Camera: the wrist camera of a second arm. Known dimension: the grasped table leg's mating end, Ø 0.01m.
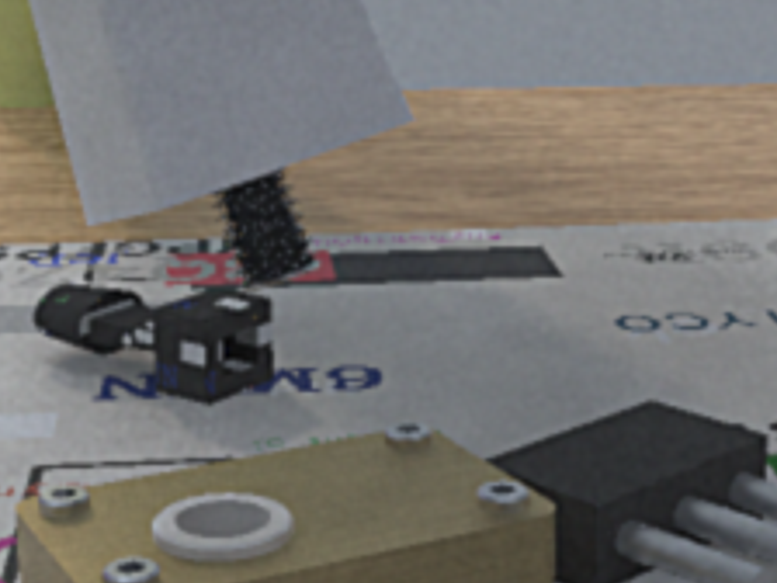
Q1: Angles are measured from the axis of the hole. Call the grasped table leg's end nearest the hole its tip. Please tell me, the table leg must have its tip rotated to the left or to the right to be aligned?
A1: To the left.

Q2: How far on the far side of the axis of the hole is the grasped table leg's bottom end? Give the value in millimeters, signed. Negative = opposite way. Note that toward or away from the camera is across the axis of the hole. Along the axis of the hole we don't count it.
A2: 0.5

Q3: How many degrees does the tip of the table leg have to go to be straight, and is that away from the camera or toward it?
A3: 10°, away from the camera

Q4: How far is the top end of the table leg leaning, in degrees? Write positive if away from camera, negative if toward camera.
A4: +10°
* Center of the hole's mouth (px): (222, 518)
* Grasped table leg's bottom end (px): (281, 278)
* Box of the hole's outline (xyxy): [174, 500, 270, 537]
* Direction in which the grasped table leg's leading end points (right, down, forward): [0.32, 0.94, 0.11]
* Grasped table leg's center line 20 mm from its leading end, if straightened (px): (276, 105)
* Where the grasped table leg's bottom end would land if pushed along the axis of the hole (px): (288, 514)
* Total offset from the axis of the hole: 7.7 mm
